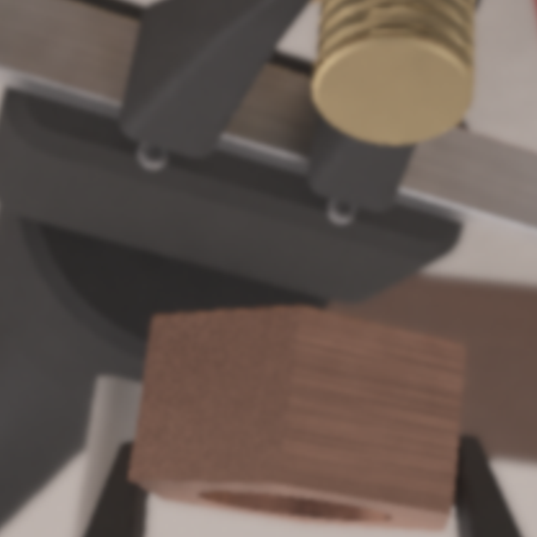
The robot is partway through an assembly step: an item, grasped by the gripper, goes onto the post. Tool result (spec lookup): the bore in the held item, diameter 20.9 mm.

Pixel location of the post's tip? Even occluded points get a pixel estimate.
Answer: [393, 96]
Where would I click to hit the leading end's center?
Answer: [313, 351]
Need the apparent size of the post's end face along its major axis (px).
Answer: 151 px
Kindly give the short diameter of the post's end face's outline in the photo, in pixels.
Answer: 99 px
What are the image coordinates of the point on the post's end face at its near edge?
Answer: [398, 44]
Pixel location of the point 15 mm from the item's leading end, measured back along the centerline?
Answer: [297, 488]
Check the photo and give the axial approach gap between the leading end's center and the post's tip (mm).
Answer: 33.5 mm
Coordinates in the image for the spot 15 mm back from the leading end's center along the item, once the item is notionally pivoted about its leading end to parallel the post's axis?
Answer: [303, 479]
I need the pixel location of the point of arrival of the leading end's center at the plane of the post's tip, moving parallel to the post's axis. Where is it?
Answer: [332, 109]
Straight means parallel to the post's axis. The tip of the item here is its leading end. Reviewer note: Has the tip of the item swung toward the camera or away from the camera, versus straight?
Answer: The tip has swung 15.3° toward the camera.
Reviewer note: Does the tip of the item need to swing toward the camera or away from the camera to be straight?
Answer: The tip needs to swing 15.3° away from the camera.
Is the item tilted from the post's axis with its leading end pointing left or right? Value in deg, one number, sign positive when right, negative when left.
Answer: 2.7
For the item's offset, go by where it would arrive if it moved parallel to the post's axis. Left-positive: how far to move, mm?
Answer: -7.2 mm
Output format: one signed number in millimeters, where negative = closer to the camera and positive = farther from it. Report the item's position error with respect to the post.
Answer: 3.0
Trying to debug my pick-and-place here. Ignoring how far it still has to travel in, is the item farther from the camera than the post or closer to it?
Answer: Farther
